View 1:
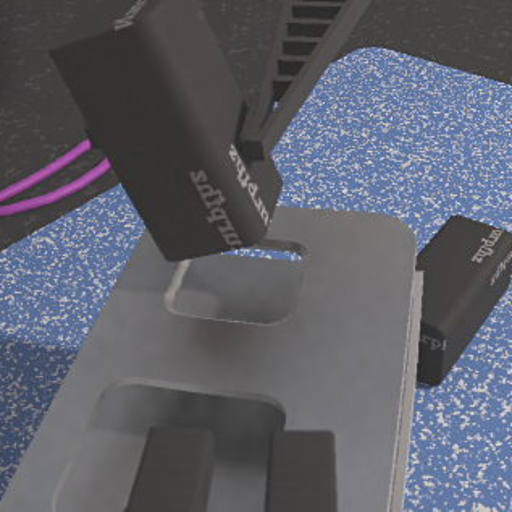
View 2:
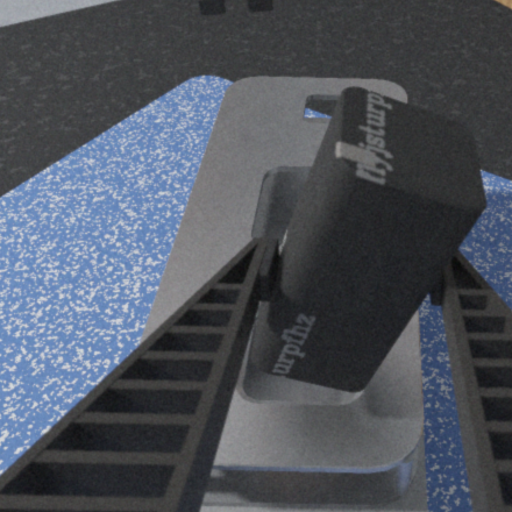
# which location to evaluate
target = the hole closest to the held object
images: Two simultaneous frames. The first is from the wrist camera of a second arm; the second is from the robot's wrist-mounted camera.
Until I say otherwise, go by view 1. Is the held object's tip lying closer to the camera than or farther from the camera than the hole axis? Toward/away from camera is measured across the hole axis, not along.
Farther

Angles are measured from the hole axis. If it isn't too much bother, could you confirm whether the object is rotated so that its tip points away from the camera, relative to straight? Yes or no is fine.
No

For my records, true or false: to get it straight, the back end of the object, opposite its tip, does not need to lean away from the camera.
True

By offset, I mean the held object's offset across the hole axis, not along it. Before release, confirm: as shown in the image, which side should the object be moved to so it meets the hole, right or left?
Right
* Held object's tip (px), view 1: (225, 220)
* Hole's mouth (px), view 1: (238, 276)
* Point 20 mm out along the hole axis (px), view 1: (232, 222)
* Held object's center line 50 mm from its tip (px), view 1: (148, 74)
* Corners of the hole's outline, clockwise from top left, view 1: (198, 236), (305, 246), (284, 322), (165, 308)
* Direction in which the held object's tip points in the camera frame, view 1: [0.37, 0.85, 0.38]
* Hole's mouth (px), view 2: (304, 349)
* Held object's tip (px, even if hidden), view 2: (313, 335)
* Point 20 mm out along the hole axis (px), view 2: (300, 307)
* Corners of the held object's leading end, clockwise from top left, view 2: (266, 280), (366, 307), (364, 395), (250, 369)
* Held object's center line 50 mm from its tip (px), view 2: (378, 209)
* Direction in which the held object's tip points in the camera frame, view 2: [-0.36, 0.67, 0.64]
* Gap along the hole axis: 15.7 mm
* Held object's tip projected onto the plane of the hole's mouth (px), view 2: (315, 367)
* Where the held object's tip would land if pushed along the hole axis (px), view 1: (230, 262)

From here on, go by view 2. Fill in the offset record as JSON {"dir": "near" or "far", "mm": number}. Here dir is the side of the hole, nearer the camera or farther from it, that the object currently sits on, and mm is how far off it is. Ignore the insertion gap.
{"dir": "near", "mm": 7.0}

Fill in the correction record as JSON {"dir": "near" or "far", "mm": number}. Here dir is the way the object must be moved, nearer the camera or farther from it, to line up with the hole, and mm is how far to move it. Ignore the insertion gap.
{"dir": "far", "mm": 7.0}
